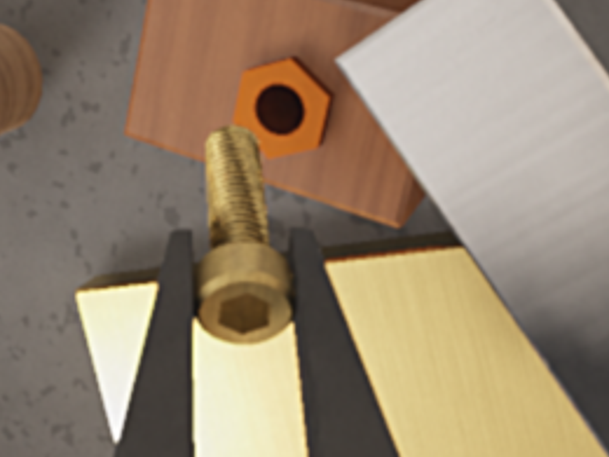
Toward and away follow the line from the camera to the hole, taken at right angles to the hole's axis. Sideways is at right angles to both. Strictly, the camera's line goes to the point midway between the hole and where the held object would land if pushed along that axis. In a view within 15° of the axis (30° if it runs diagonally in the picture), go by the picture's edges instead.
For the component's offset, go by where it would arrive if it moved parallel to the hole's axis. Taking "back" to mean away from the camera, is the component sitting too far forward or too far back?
too far back
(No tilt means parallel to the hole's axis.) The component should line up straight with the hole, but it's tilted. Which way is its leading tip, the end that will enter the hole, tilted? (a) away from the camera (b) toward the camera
a
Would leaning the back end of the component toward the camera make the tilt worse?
Yes
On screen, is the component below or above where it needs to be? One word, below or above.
below
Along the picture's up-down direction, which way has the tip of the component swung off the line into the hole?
Upward
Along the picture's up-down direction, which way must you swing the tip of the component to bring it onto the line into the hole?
Downward
